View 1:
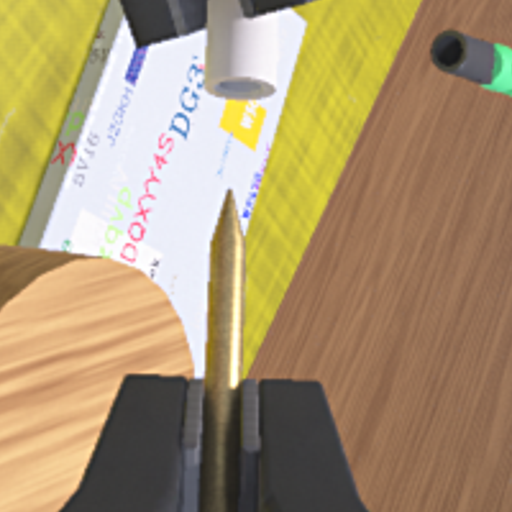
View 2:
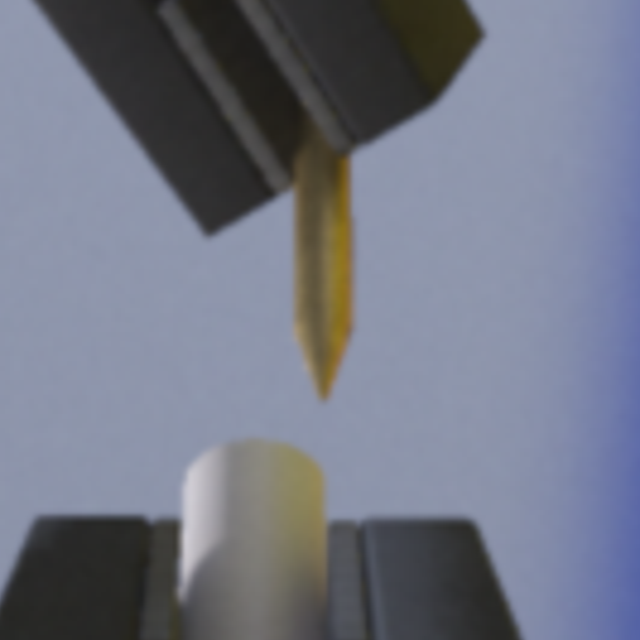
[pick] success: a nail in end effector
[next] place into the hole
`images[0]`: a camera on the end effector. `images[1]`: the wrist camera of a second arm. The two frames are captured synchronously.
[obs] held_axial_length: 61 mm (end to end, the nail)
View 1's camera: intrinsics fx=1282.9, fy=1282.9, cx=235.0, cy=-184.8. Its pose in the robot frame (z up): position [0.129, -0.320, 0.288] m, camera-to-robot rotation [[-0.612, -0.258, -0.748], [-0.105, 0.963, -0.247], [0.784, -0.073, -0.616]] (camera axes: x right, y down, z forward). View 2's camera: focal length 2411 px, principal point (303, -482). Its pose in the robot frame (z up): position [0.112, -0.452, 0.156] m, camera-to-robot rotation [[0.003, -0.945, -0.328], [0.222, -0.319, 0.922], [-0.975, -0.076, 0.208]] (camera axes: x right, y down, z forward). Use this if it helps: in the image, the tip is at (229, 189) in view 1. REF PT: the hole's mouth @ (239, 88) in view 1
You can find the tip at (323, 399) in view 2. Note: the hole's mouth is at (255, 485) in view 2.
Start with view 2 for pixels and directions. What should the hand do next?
Shift the nail 5 mm to the left and 5 mm toward the viewer. Then push it straight in.
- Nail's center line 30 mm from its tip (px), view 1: (220, 457)
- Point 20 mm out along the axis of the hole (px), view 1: (233, 254)
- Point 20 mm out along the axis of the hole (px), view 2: (259, 253)
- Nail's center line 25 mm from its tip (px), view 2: (323, 148)
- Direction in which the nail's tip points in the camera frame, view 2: [-0.01, 0.48, -0.88]
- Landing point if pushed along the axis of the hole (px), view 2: (325, 531)
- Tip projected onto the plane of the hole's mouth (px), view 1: (233, 105)
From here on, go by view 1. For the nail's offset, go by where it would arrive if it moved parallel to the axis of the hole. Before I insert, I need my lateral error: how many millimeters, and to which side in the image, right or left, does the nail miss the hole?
1 mm, left
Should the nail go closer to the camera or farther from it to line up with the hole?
Closer
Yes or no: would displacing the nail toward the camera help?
Yes
